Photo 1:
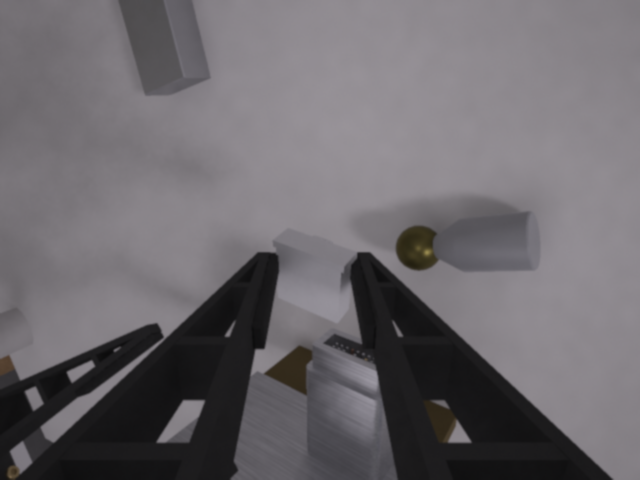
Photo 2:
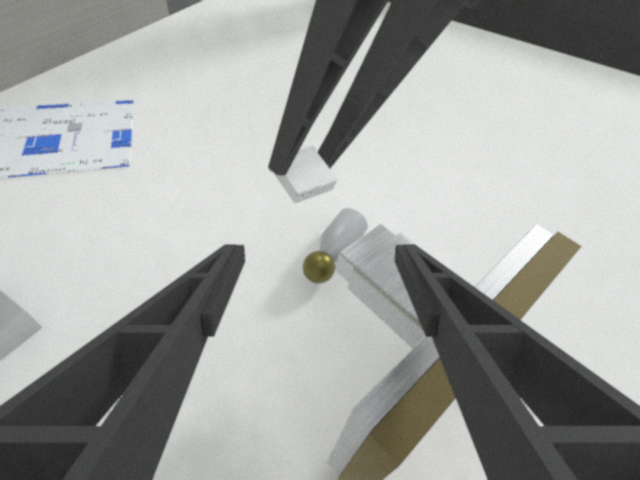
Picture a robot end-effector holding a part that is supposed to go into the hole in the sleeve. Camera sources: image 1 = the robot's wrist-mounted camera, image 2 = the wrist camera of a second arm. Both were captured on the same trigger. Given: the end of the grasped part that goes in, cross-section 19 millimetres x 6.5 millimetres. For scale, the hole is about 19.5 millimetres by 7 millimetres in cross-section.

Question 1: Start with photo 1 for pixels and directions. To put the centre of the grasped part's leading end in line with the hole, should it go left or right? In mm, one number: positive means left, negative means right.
-12.5
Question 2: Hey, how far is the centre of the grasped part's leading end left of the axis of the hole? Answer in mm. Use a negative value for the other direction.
12.5
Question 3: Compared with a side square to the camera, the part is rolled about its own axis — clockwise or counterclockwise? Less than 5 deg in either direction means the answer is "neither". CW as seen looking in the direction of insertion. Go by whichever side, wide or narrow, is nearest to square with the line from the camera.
Clockwise
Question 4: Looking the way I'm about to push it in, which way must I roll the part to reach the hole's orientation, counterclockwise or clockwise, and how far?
Clockwise, 4.3°.
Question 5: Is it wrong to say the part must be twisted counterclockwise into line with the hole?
Yes
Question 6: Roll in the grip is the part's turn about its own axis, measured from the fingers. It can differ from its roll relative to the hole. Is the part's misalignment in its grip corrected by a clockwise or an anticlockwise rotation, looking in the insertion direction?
Anticlockwise
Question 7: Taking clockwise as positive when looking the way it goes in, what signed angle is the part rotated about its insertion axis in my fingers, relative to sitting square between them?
31.1°
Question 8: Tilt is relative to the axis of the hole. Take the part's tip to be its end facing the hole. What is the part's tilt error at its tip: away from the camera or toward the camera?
The tip is off by 13.3° away from the camera.
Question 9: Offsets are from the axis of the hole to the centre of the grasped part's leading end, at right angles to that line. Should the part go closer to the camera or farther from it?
Farther
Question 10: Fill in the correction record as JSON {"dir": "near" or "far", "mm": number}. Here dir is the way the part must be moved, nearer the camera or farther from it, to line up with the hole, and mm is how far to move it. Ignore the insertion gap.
{"dir": "far", "mm": 11.6}
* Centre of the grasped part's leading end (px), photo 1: [312, 304]
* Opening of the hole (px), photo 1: [353, 348]
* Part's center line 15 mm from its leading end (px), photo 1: [313, 260]
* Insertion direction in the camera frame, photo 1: [0.00, 0.93, 0.37]
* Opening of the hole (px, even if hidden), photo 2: [358, 247]
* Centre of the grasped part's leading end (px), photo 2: [316, 191]
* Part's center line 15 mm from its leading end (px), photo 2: [296, 164]
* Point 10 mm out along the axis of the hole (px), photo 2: [341, 232]
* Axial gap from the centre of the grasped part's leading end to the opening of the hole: 22.4 mm
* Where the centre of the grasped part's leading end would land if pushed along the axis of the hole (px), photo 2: [357, 225]
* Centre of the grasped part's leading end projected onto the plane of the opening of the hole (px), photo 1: [312, 370]
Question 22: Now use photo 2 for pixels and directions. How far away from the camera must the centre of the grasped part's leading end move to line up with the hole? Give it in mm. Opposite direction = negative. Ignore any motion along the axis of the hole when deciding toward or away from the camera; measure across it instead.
15.9
